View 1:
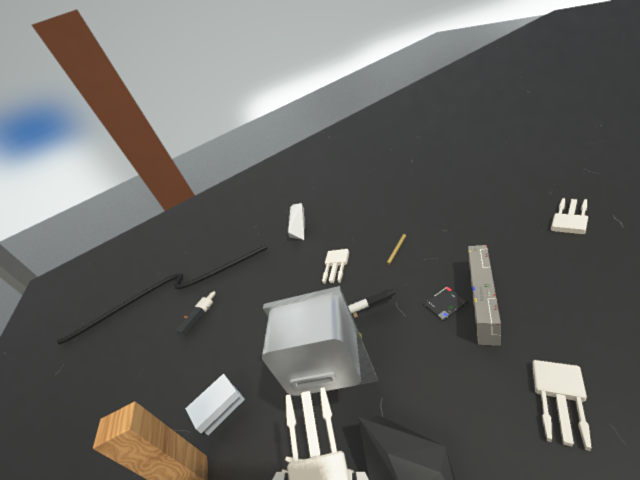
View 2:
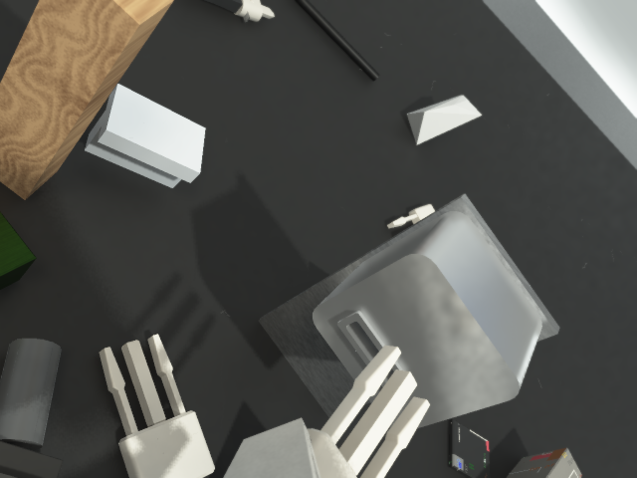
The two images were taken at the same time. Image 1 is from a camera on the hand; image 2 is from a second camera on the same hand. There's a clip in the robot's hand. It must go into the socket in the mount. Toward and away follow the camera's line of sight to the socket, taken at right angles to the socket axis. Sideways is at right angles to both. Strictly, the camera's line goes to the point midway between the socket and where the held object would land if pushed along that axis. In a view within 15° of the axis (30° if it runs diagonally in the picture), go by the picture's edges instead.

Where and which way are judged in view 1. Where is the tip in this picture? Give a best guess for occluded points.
x=305, y=392

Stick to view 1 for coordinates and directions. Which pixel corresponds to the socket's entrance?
x=313, y=382

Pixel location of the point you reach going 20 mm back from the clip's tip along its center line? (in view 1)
x=312, y=435

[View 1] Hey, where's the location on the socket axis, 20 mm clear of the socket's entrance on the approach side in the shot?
x=313, y=415

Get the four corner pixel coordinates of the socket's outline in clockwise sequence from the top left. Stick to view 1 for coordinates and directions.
x=294, y=383, x=331, y=376, x=333, y=381, x=297, y=387

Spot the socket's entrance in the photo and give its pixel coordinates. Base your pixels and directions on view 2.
x=373, y=355

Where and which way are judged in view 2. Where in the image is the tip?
x=407, y=375

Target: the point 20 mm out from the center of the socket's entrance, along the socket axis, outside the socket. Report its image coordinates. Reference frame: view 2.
x=343, y=394

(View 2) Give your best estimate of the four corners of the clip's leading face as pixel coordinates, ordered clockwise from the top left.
x=383, y=345, x=397, y=346, x=430, y=405, x=416, y=402

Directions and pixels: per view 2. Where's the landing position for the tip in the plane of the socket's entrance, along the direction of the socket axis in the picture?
x=430, y=339

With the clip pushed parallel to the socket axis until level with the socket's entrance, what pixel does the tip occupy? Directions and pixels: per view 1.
x=306, y=362

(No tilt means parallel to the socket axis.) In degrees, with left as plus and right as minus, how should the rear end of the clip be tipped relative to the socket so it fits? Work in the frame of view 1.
+12°

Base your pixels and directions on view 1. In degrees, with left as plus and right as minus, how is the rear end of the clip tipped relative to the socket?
-12°

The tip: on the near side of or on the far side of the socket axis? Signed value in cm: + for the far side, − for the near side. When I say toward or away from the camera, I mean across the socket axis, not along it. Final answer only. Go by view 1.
-2.05

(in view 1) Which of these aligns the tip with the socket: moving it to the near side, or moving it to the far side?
Far side

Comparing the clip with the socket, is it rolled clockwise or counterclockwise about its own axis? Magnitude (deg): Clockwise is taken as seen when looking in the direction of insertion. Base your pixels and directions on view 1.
Clockwise, 18°

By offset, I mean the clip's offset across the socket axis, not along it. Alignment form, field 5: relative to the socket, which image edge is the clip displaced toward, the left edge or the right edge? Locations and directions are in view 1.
Left edge

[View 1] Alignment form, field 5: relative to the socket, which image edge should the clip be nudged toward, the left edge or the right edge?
Right edge

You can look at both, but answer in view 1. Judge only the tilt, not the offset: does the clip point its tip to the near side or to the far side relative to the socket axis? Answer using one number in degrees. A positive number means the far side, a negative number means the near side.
-13

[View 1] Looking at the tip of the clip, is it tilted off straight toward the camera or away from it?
Toward

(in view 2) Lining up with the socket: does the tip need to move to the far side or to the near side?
Far side

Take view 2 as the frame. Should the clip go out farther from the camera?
Yes
